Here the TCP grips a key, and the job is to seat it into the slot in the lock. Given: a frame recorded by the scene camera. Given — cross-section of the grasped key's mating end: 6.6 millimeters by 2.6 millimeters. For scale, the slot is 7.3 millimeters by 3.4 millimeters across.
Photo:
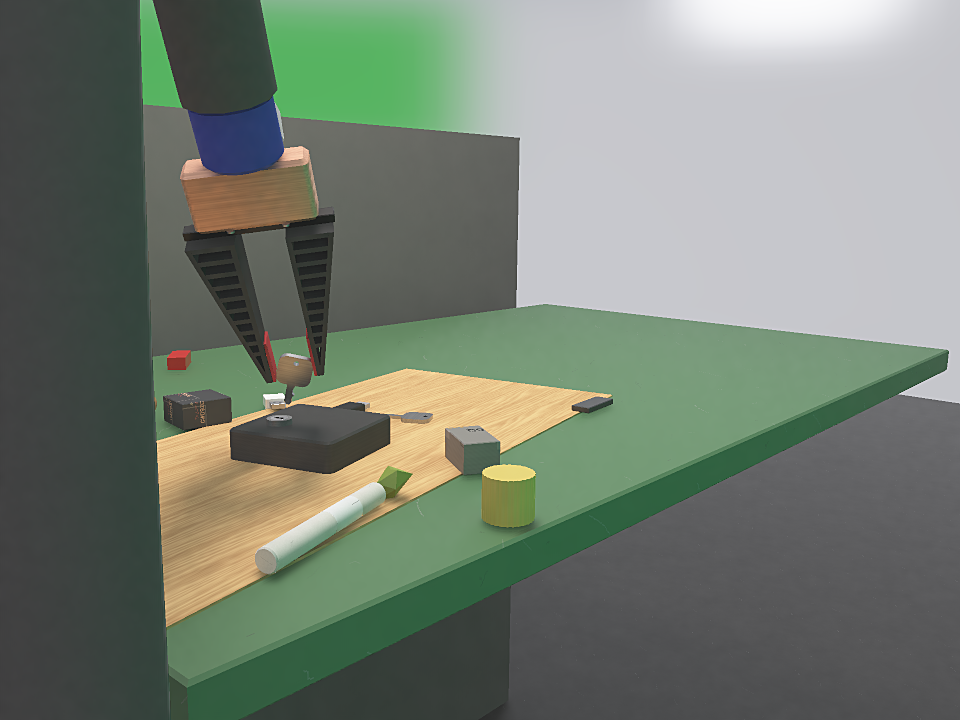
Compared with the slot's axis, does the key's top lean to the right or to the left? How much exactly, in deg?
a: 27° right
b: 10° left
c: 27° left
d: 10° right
d
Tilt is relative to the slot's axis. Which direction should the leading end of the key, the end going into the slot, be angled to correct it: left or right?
right
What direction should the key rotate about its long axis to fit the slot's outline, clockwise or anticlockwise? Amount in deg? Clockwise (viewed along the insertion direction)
Can't tell exactly from this view: probably between 70° clockwise and 19° clockwise. I'd look again from closer, or from another side.
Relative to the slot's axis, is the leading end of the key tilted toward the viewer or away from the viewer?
away
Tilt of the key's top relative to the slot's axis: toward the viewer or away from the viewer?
toward
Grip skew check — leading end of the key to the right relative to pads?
no
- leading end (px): (288, 403)
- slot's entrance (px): (279, 417)
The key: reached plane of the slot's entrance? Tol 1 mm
no
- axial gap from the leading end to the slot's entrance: 10.9 mm
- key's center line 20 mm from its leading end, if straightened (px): (287, 376)
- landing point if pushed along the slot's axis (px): (288, 417)
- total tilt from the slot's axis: 27°
